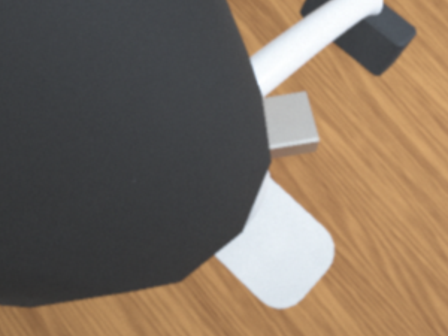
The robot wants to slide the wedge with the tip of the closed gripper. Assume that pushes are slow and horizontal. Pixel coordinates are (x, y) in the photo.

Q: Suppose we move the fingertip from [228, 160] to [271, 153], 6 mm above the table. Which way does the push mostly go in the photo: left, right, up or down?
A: right

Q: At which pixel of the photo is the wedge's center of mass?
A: [280, 131]

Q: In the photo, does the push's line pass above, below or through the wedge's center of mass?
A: Below it

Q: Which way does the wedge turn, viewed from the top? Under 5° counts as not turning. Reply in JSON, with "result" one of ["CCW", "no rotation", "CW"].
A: {"result": "CCW"}
